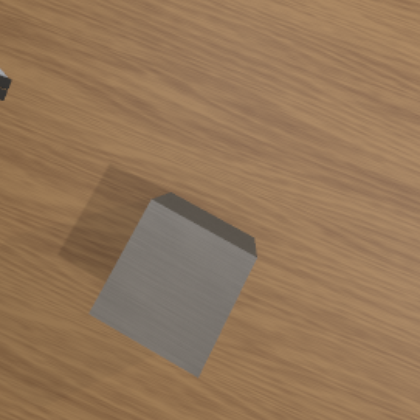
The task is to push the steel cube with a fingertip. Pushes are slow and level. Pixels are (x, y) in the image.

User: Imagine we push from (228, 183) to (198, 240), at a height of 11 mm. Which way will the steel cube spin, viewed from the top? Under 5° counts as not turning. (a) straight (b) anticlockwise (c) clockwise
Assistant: a
